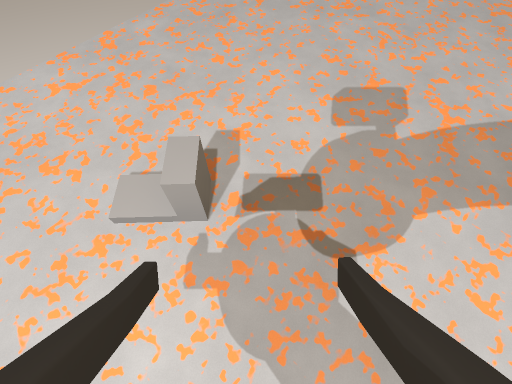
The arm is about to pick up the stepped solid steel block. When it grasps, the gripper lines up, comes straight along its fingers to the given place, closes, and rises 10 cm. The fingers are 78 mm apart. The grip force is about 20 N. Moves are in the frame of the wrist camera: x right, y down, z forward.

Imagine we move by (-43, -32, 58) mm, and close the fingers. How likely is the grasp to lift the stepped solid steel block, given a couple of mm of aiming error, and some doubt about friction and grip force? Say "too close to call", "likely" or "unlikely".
too close to call

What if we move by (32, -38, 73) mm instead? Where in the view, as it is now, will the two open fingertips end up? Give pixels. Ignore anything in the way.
(241, 189) and (353, 187)

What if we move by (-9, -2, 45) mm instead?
(170, 249) and (301, 247)

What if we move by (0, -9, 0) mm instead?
(158, 255) and (337, 251)

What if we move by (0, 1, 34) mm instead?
(179, 259) and (319, 256)
